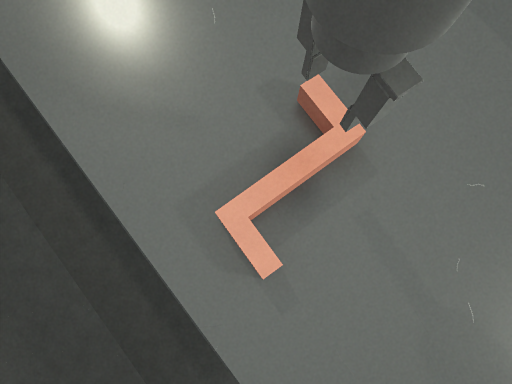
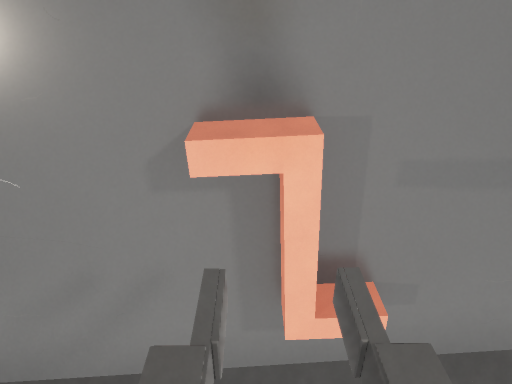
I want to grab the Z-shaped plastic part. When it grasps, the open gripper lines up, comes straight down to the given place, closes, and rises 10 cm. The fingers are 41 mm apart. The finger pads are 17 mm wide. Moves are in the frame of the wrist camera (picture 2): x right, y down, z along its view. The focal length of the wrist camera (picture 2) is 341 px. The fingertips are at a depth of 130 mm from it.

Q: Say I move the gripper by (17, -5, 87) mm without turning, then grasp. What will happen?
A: It's held firmly, and lifts cleanly.

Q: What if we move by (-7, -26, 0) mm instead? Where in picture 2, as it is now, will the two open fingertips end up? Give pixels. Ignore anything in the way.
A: (207, 216) and (315, 215)

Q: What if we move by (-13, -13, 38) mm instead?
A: (207, 237) and (290, 237)

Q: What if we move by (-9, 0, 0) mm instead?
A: (203, 285) and (310, 284)

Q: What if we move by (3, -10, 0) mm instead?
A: (235, 258) and (342, 257)

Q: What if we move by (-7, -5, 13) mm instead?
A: (214, 265) and (311, 265)

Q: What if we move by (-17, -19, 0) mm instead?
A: (181, 234) and (289, 233)

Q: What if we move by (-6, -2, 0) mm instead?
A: (210, 279) and (318, 278)
